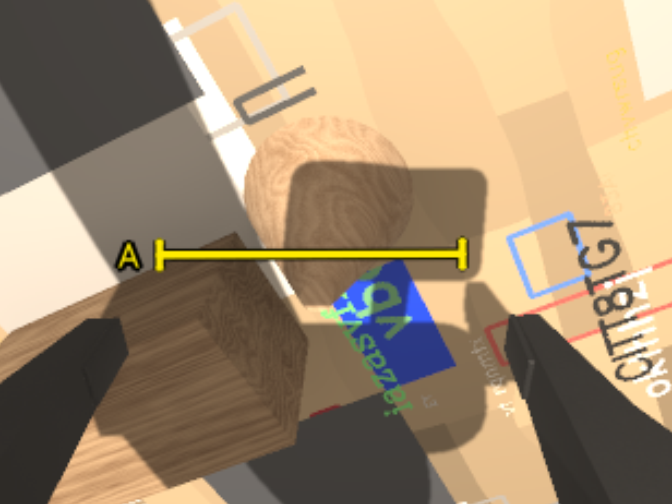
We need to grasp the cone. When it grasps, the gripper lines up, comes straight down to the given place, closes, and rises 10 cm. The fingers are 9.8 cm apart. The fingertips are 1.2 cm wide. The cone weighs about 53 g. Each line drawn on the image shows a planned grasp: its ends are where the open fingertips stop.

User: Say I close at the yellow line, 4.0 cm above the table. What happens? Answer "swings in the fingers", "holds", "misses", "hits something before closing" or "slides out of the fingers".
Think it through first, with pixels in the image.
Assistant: Open fingertips: (159, 255) and (462, 253)
Way in: clear.
The fingers overlap it by 2.6 cm from their tips.
Width at the pads: 3.1 cm
Once gripped, the pads press on it about 25° from head-on.
Weight: about 53 g
Center of mass: (326, 221), 0.2 cm horizontally from the middle of where it's gripped
The pads can hold that.
Answer: holds
